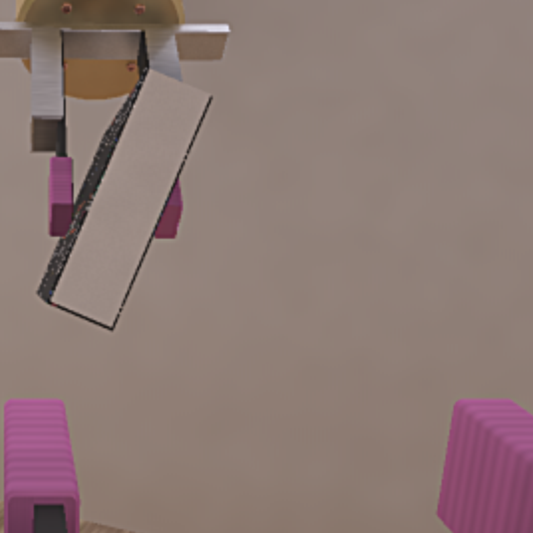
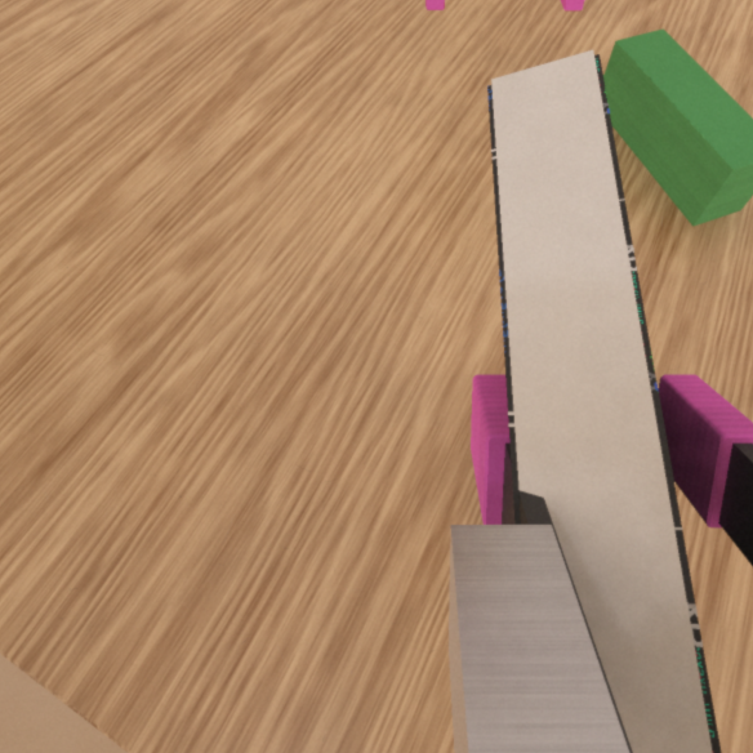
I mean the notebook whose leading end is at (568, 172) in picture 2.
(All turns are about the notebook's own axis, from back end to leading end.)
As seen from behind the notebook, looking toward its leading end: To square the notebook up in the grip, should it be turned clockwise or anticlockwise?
clockwise
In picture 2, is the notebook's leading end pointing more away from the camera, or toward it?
away
